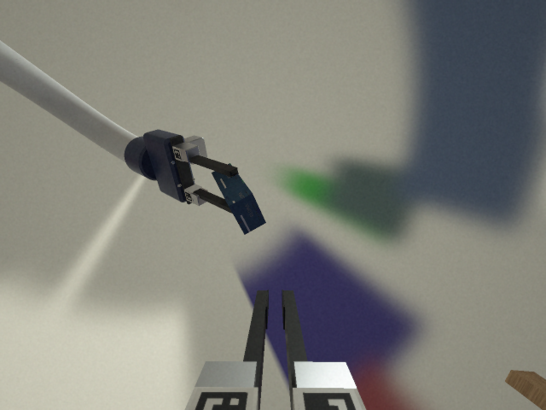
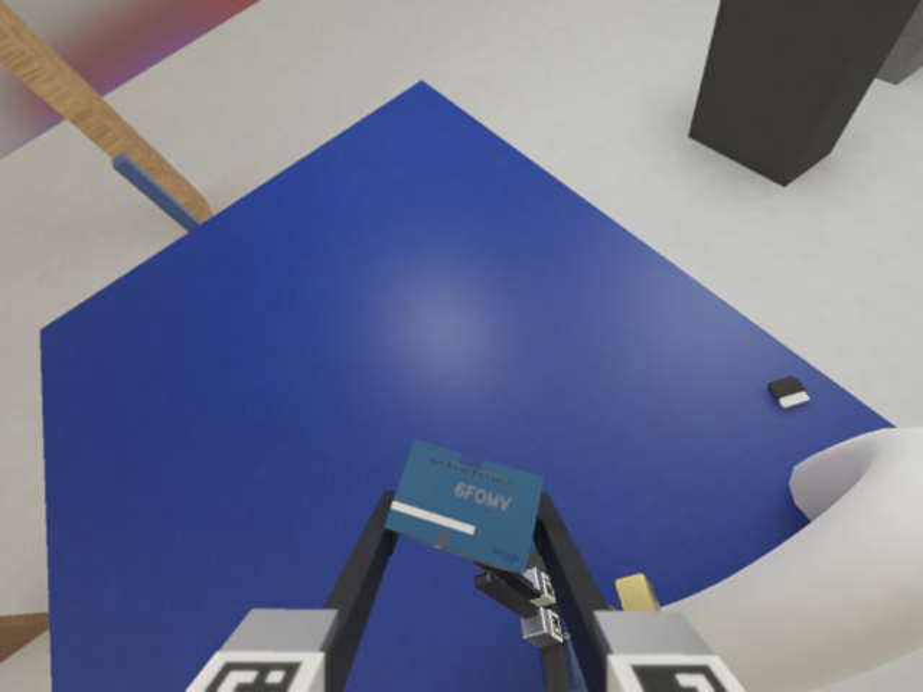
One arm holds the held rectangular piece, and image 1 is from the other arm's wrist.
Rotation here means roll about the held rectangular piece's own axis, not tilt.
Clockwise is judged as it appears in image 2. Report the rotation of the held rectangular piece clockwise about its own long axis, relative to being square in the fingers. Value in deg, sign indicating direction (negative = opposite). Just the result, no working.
16
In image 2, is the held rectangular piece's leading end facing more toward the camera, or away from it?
Away
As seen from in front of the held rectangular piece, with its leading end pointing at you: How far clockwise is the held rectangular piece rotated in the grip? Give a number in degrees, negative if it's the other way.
-16
